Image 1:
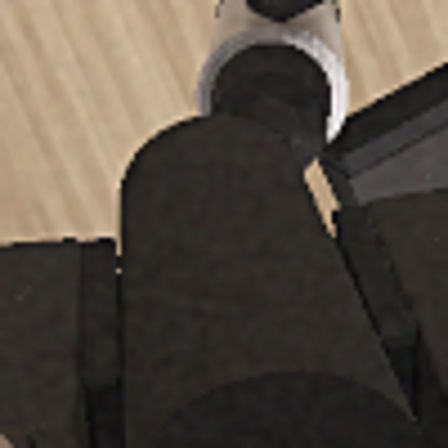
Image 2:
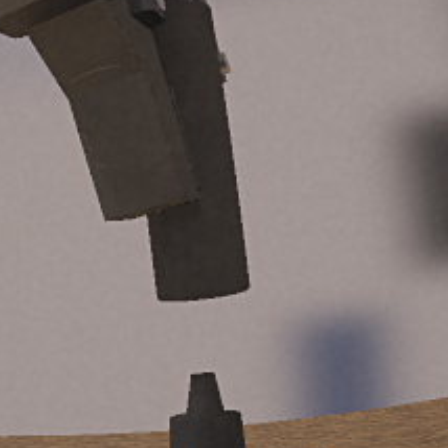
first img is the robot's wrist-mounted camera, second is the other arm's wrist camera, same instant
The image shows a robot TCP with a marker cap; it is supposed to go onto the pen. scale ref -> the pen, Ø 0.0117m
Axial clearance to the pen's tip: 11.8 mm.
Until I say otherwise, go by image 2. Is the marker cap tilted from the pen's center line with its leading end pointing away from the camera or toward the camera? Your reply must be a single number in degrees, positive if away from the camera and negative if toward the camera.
8
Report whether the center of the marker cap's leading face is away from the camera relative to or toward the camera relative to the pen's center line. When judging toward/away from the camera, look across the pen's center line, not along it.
away
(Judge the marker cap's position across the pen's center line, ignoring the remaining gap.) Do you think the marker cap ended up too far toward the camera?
No
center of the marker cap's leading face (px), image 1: (212, 200)
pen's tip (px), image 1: (266, 149)
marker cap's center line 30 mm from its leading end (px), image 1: (251, 372)
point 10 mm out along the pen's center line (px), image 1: (263, 189)
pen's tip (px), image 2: (202, 373)
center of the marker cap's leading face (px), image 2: (203, 294)
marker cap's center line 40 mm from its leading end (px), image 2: (170, 40)
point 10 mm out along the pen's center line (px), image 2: (198, 306)
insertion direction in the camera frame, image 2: [0.07, 0.97, -0.22]
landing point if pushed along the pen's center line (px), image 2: (209, 371)
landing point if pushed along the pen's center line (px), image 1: (221, 154)
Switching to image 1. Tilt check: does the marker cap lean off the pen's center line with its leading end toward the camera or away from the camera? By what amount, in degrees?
away, 1°
